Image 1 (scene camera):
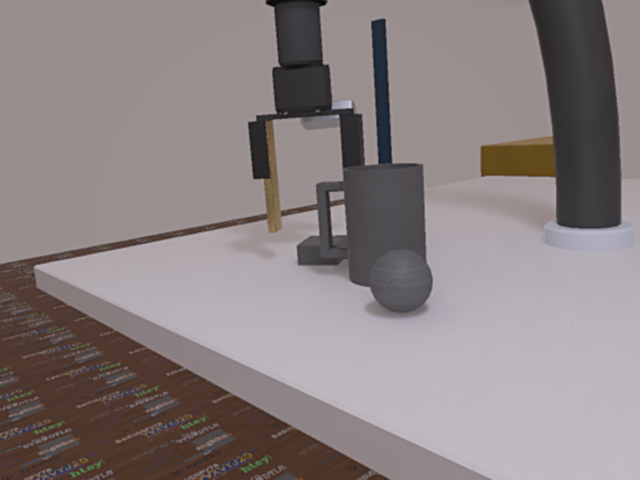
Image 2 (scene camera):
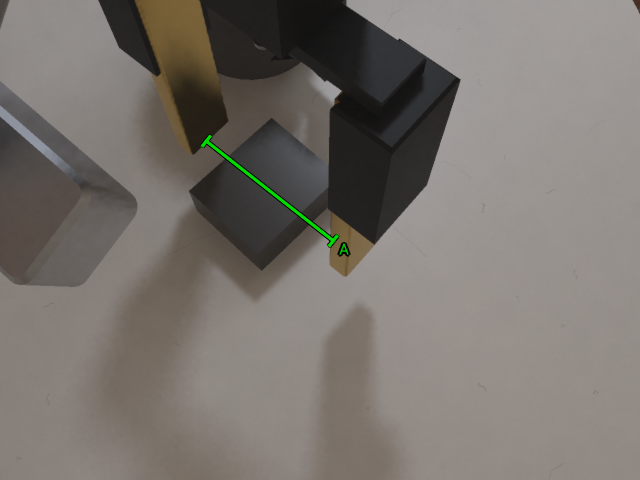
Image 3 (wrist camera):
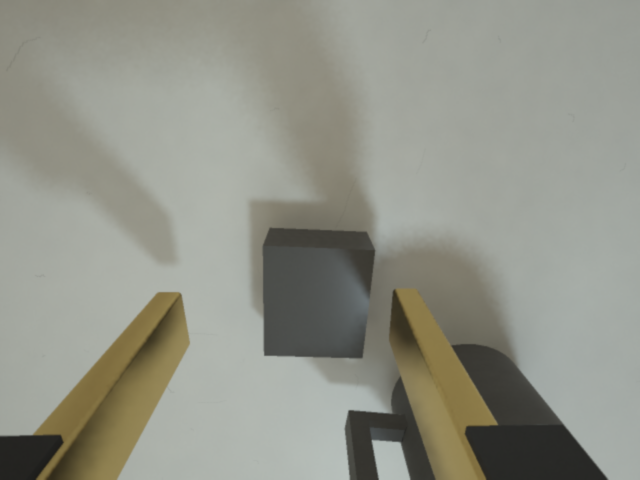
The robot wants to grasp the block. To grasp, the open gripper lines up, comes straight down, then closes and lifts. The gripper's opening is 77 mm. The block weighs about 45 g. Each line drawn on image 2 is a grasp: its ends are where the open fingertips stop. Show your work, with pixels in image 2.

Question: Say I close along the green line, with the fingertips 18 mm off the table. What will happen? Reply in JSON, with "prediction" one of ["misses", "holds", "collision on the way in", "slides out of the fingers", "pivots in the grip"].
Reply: Open fingertips: [206, 141] and [333, 240]
Way in: clear.
The fingers overlap it by 4 mm from their tips.
Width at the pads: 44 mm
Once gripped, the pads press on it head-on.
Weight: about 45 g
Center of mass: [266, 193], 1 mm horizontally from the middle of where it's gripped
The pads can hold that.
Answer: {"prediction": "holds"}
